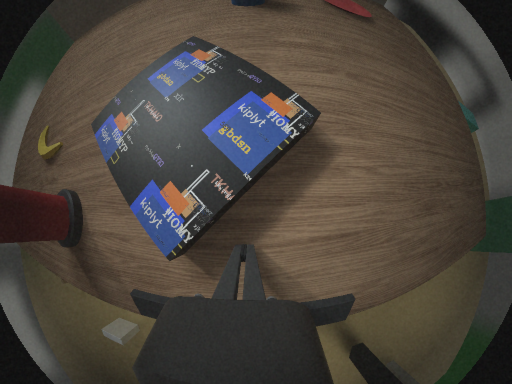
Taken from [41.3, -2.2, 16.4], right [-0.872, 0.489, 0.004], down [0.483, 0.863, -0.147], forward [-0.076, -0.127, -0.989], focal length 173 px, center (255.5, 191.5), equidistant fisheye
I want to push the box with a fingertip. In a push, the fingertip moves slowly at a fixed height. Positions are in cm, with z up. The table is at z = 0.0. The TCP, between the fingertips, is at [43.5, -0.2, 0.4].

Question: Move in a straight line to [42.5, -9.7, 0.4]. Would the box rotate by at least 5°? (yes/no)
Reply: no
